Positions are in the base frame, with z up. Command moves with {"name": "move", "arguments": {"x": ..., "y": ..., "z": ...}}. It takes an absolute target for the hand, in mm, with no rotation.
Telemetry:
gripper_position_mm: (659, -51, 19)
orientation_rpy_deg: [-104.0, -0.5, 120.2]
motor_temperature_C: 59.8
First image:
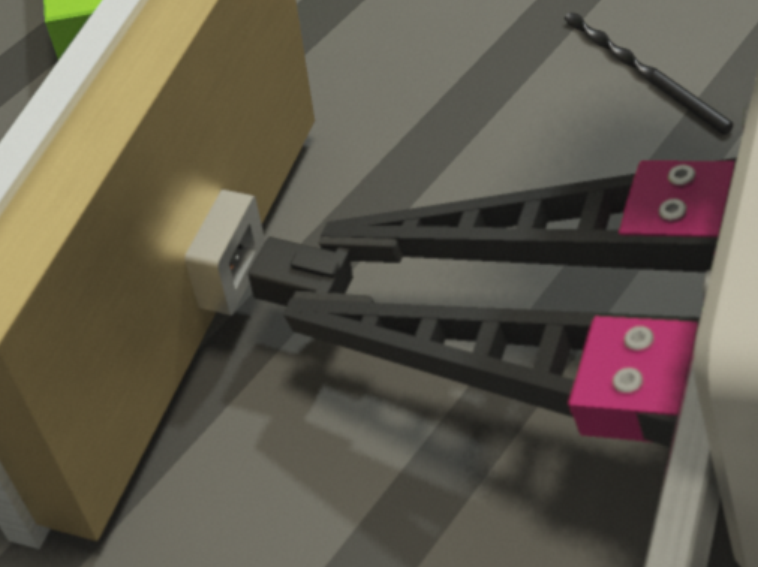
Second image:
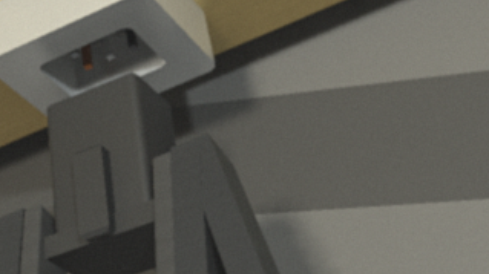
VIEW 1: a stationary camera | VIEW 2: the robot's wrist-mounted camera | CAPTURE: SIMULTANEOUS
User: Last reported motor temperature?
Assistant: 59.8 C
